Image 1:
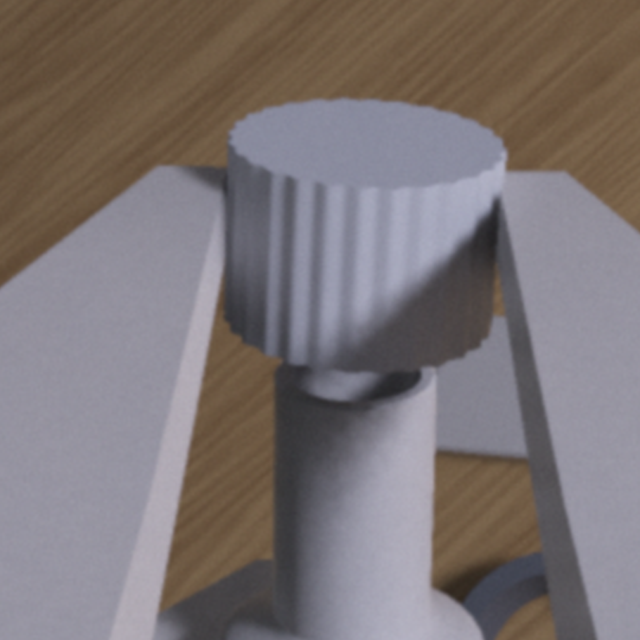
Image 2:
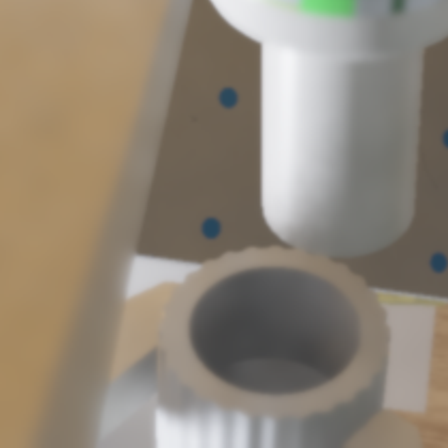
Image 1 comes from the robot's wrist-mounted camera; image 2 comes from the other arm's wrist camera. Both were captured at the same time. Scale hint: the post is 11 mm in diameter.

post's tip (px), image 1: (355, 372)

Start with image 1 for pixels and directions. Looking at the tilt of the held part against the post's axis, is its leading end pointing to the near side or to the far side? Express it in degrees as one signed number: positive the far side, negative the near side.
1

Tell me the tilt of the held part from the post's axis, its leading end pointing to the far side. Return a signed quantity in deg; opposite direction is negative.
1
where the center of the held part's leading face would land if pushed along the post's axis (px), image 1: (356, 417)

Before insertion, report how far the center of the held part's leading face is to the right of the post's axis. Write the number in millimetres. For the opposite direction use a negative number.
0
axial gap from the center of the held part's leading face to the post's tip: 7 mm
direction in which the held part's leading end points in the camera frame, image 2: [0.07, -0.85, -0.52]
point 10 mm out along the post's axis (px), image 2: (335, 305)

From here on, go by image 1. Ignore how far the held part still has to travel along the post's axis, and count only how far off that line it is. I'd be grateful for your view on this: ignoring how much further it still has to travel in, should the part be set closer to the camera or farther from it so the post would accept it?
farther
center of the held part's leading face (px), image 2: (275, 328)

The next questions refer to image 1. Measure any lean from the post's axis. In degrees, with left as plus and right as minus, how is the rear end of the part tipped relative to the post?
-2°

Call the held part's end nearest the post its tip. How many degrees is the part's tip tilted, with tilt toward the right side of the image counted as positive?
-2°
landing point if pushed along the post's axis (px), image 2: (275, 256)
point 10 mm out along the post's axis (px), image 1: (357, 233)
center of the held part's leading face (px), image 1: (357, 315)
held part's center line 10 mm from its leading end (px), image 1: (365, 165)
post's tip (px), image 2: (338, 206)
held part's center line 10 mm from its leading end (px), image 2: (269, 422)
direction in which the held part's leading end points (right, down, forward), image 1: [-0.05, 0.93, 0.35]
